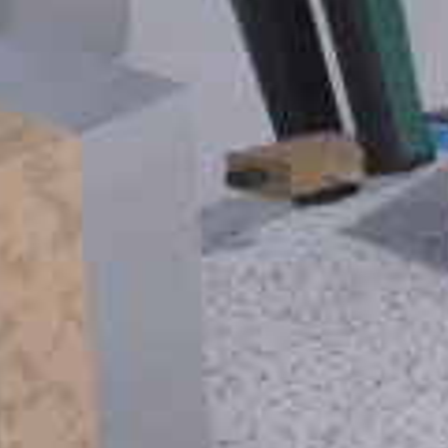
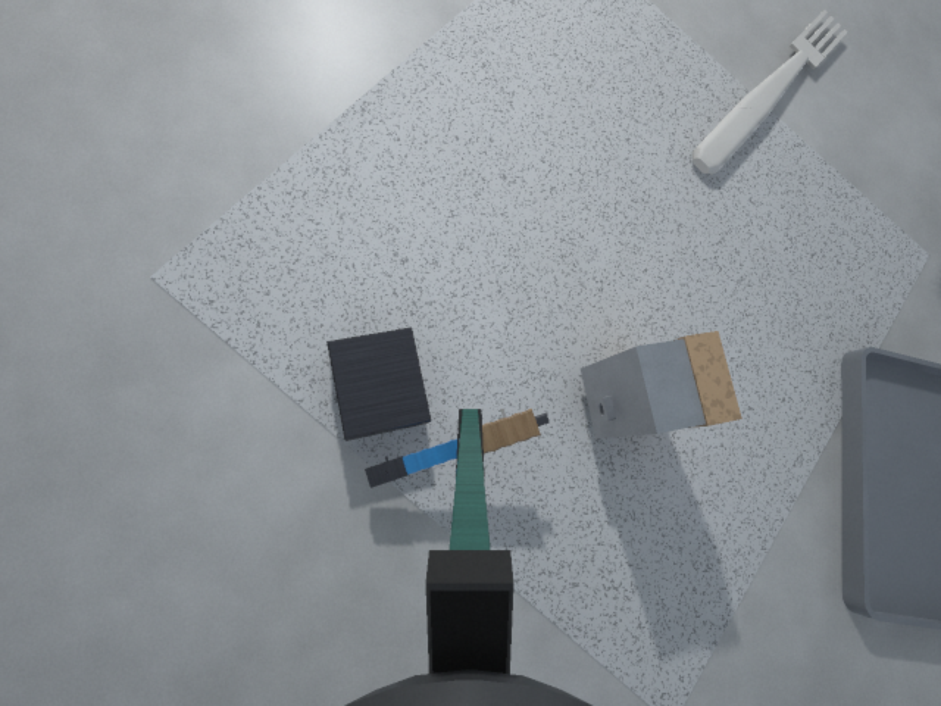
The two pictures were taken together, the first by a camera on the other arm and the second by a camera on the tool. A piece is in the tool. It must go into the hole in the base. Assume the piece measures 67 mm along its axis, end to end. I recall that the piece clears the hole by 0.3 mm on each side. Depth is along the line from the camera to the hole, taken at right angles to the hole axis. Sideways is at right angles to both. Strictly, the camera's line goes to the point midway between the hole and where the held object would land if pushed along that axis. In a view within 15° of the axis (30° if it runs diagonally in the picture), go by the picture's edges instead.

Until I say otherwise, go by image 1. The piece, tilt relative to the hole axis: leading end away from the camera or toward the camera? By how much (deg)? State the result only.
toward, 14°

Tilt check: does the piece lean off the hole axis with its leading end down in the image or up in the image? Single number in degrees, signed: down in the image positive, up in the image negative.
-7

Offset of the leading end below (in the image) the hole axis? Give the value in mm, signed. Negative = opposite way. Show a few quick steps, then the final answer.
Leading end at [238, 180], hole at [110, 265]
Gap along the axis ≈ 22.7 mm
Pushed straight in, it lands at [112, 243]
Its miss has a component of 18.7 px up in the image
Scale that way ≈ 8.69 px/mm
Offset = 18.7 / 8.69 = 2.2 mm
Answer: -2.2

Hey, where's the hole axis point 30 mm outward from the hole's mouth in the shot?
[272, 182]

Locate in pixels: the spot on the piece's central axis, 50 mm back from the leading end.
[423, 135]

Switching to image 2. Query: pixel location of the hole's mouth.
[601, 409]

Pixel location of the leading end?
[547, 417]

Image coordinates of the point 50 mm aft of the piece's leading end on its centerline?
[415, 462]

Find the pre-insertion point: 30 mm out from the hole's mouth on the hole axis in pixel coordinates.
[526, 423]

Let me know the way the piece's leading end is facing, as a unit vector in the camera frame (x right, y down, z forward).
[0.95, -0.31, 0.02]

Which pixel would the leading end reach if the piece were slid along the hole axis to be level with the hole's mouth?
[604, 407]
